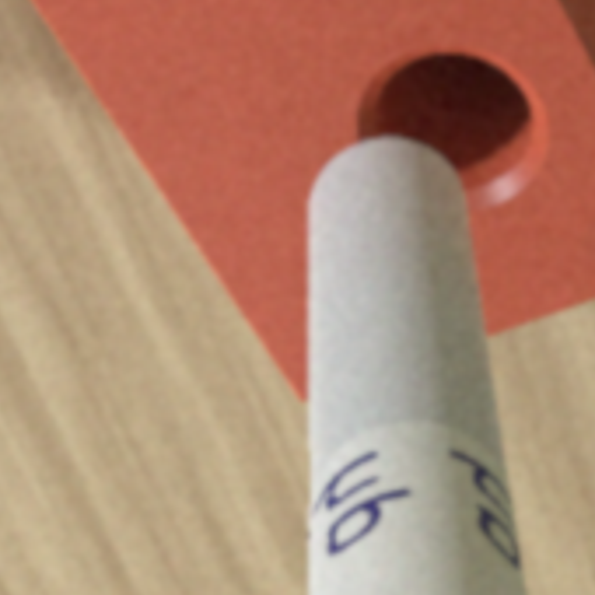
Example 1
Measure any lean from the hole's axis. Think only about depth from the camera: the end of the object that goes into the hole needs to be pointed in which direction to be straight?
Toward the camera
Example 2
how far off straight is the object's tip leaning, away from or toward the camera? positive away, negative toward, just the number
+10°
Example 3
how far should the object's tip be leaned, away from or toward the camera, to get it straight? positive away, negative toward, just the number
-10°
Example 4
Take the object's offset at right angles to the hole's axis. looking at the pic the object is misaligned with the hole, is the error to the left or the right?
to the left
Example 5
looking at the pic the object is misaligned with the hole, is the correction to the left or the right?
to the right
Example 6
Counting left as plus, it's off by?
4.7 mm
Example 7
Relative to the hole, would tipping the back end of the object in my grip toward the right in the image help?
No
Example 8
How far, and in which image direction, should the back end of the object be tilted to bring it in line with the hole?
7° to the left
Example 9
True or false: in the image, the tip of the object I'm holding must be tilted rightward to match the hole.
True
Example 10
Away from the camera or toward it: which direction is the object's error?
Away from the camera.
